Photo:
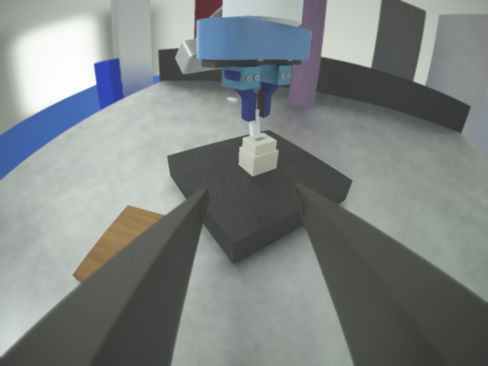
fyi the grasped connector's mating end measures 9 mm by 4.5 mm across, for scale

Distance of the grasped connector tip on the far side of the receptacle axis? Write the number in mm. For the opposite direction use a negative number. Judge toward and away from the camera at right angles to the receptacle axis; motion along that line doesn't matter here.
-2.5
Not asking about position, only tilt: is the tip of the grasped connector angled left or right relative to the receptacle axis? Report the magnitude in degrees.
Right, 9°
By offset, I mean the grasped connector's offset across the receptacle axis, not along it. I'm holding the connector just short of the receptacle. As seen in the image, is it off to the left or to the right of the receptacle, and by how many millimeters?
To the left, 4.3 mm
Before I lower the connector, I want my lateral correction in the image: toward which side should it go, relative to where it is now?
The right.
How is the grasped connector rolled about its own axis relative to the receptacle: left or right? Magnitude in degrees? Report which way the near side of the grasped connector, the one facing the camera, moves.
Unclear from this view: probably between 6° left and 38° right. I'd look again from closer, or from another side.
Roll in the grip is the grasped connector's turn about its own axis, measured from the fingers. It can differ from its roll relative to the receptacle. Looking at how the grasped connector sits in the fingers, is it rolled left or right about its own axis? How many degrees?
Unclear from this view: probably between 25° left and 20° right. A closer look or another angle would help.
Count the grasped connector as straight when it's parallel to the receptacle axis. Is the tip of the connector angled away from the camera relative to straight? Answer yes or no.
no
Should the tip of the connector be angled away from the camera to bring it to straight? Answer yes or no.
yes
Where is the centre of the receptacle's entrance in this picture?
(259, 138)
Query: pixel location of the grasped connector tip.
(255, 135)
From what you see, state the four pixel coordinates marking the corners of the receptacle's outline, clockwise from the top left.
(253, 138), (262, 136), (266, 138), (257, 141)
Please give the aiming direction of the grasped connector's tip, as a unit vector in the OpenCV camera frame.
[0.08, 0.94, 0.32]
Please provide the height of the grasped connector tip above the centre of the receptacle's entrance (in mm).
4.1 mm
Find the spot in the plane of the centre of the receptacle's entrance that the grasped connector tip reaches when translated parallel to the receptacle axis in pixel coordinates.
(254, 139)
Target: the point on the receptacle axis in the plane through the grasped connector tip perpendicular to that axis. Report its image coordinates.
(260, 134)
